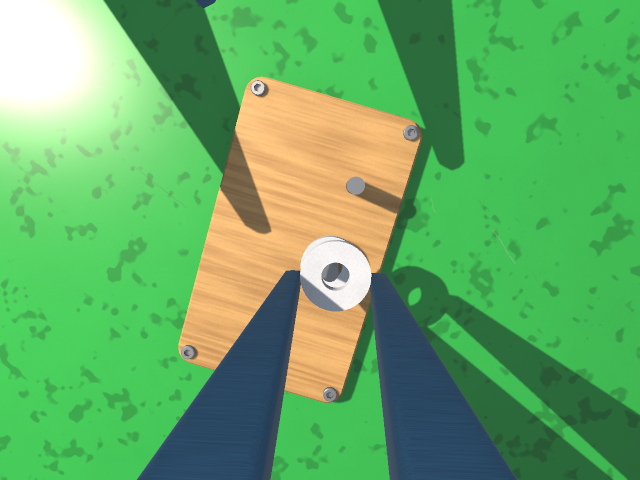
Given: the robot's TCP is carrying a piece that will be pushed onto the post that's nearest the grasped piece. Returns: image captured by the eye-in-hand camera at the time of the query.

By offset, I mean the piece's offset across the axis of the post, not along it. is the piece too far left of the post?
no
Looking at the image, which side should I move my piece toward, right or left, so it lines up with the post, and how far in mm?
Left, 2.3 mm
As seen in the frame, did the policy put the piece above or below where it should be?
Above
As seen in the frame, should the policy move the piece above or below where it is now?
Below
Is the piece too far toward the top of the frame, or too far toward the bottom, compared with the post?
Too far toward the top
